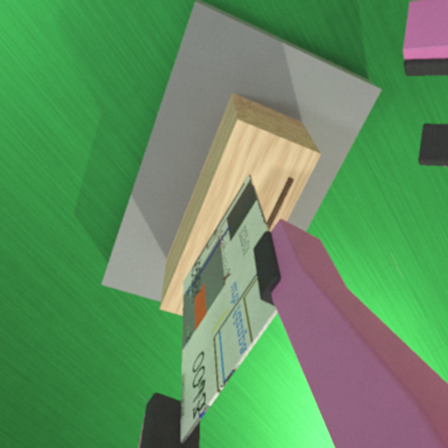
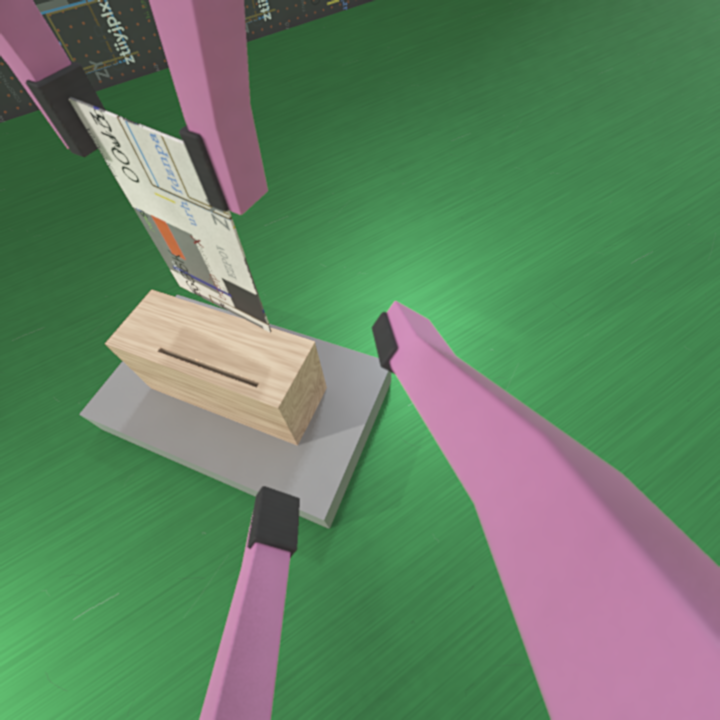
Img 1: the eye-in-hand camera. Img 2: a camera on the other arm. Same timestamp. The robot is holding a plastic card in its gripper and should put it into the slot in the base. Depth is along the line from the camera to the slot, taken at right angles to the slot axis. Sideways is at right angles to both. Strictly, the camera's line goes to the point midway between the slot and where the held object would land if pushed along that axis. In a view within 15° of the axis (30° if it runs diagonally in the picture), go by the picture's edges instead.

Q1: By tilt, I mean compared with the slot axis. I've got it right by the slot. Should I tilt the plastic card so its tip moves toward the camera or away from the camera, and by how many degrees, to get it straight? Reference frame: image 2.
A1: Tip toward the camera, 3°
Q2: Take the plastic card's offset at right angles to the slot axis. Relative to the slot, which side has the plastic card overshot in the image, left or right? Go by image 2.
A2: Right
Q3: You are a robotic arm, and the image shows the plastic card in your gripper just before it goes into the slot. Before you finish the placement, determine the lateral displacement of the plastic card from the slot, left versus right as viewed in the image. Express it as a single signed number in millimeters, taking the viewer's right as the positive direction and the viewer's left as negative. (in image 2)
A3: +20.5 mm
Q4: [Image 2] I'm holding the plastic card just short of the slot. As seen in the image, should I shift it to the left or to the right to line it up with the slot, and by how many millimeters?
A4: To the left, 20.5 mm
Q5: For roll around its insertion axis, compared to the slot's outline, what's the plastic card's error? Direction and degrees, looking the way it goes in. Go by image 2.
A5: Clockwise 8°
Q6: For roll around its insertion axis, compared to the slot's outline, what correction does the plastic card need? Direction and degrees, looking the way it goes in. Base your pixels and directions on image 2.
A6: Counterclockwise 8°
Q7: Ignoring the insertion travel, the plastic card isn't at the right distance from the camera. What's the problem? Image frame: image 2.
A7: It's too far from the camera.
